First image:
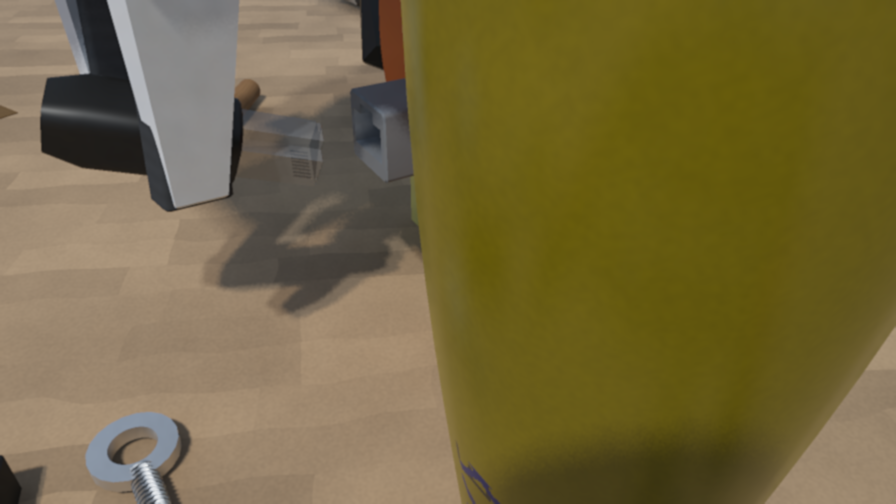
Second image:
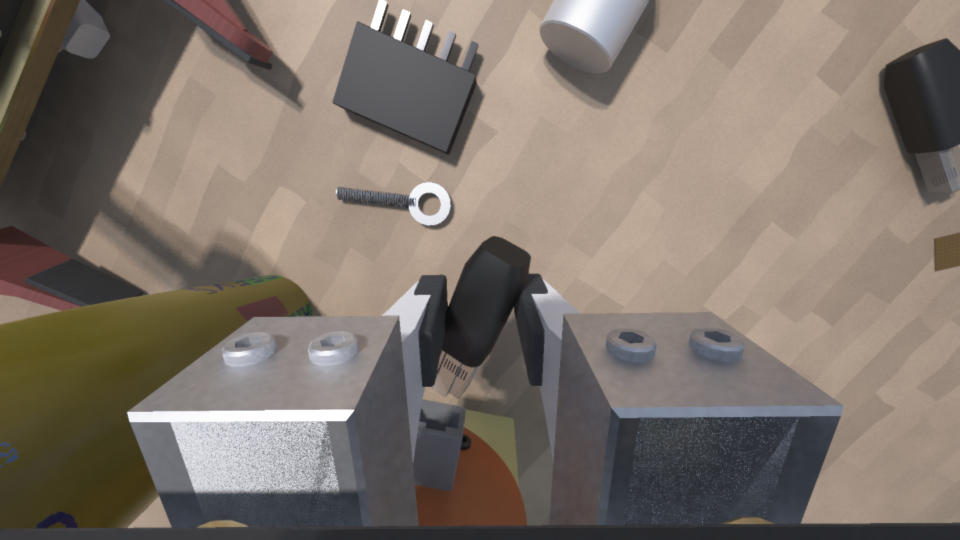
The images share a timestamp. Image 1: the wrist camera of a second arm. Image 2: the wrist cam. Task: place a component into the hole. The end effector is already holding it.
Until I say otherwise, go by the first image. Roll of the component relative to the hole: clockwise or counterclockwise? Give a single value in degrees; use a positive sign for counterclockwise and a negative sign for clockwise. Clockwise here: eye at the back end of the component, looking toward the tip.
-20

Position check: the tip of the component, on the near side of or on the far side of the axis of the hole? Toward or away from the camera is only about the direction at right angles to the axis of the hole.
Far side

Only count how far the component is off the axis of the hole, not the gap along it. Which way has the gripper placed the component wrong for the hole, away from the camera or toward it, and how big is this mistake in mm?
Away from the camera, 1.4 mm.

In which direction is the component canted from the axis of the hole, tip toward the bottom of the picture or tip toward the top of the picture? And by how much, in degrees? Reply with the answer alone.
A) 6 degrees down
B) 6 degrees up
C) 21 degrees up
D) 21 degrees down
D

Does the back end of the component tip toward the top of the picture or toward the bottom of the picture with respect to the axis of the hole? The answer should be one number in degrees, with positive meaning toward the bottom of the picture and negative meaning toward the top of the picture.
-21

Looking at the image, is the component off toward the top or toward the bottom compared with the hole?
It's off toward the bottom of the image.

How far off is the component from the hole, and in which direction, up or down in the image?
1.1 mm down

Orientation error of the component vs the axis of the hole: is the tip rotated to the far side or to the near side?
Near side

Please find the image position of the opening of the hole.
(367, 135)

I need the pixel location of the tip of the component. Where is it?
(316, 153)

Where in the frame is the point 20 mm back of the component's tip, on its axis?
(208, 138)

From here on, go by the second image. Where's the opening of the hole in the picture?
(438, 416)

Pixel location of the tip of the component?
(447, 381)

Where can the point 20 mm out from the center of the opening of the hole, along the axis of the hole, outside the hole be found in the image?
(449, 354)

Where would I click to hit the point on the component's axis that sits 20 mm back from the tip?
(469, 331)

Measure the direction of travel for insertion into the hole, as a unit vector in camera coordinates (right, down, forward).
[-0.18, 0.96, 0.22]

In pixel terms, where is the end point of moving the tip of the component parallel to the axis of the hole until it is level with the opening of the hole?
(441, 413)

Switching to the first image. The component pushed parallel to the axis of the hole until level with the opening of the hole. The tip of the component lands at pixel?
(366, 141)

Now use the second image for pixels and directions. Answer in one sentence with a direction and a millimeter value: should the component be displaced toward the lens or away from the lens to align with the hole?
It should be displaced 1.6 mm toward the lens.

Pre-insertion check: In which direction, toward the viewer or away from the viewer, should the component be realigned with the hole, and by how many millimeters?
Toward the viewer, 1.6 mm

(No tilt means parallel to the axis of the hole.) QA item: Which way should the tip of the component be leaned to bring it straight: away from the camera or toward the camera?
The tip should be leaned 18° toward the camera.

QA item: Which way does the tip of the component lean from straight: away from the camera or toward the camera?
The tip leans 18° away from the camera.
